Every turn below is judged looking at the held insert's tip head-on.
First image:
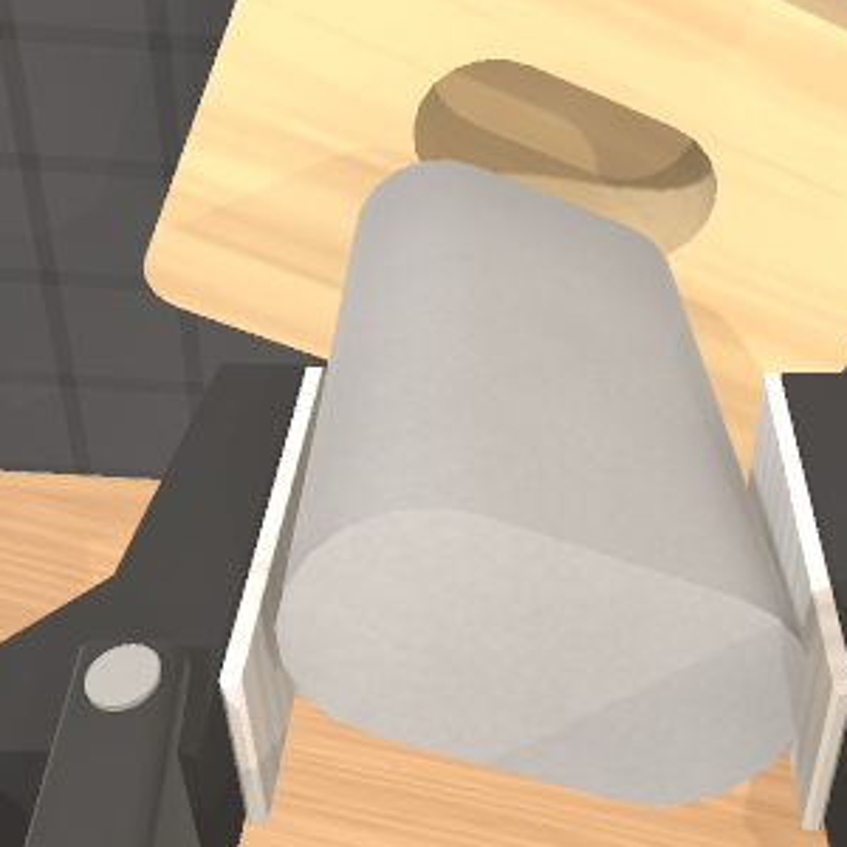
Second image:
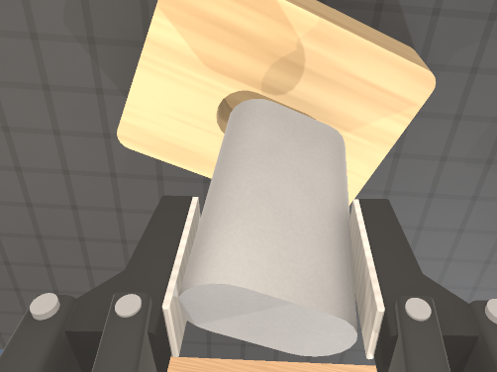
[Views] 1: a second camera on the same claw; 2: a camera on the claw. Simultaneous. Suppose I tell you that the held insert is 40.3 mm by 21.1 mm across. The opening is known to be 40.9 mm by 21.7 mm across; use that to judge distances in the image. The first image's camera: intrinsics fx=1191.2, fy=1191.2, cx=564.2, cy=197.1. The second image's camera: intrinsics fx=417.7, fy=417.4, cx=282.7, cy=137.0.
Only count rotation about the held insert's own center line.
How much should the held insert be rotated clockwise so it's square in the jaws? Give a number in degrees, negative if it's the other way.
24
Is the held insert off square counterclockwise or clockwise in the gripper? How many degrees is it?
24 degrees counterclockwise
